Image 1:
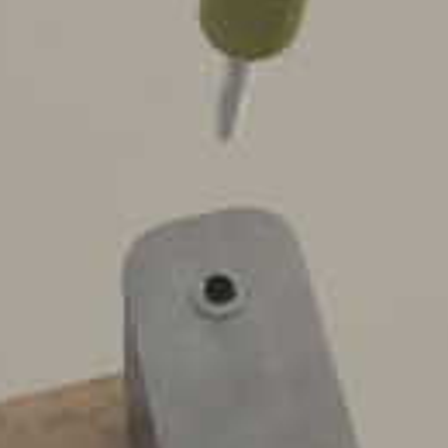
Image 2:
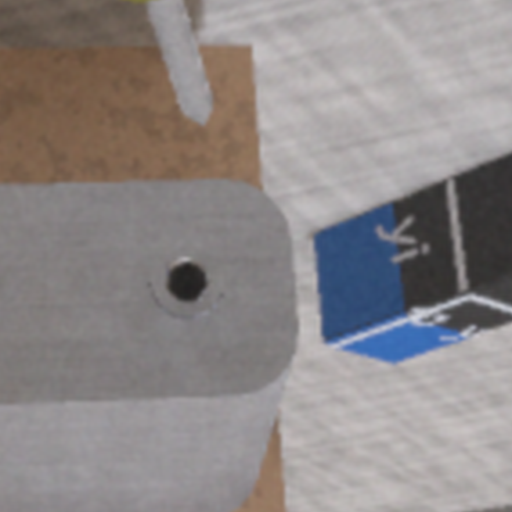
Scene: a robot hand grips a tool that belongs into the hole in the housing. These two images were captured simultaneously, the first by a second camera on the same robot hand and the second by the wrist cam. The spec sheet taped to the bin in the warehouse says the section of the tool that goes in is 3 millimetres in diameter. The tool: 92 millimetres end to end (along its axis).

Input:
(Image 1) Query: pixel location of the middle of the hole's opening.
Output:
(219, 287)
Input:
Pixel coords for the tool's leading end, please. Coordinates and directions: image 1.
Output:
(222, 141)
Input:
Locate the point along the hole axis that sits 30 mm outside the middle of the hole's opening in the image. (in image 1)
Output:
(228, 171)
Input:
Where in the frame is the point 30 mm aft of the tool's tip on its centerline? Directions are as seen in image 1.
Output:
(245, 35)
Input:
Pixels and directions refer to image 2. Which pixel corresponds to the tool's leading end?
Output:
(203, 123)
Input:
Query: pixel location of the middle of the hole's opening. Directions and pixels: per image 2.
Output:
(187, 280)
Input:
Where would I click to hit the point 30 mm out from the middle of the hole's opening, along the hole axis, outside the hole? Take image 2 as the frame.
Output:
(204, 169)
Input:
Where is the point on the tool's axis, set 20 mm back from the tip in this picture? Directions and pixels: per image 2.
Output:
(172, 28)
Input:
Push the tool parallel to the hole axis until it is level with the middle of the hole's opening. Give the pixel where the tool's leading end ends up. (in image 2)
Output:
(181, 269)
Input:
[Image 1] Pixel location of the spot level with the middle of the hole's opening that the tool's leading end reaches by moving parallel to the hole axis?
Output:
(212, 293)
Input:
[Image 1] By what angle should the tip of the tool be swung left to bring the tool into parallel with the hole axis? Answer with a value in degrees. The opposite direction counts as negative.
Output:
-3
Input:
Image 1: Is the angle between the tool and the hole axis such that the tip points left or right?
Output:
Left
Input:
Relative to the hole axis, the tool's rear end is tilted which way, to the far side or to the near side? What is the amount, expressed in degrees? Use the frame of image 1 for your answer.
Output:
Near side, 11°
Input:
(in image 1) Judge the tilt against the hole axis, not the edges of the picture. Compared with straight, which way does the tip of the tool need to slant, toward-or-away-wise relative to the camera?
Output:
Toward the camera
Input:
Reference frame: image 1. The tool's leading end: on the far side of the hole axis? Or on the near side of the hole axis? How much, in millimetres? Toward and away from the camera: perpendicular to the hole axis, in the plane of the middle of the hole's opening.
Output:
Near side, 0.9 mm
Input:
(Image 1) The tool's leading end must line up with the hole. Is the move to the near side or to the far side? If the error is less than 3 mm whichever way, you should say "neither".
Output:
neither
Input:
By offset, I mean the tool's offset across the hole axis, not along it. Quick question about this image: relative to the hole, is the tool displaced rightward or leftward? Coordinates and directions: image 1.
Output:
It's displaced leftward.
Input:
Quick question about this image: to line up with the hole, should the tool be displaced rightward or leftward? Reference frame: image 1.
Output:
It should be displaced rightward.
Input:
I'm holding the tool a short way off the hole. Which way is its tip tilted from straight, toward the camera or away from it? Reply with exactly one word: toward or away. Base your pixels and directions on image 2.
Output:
away
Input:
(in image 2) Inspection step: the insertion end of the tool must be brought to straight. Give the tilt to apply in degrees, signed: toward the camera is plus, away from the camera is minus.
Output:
2°
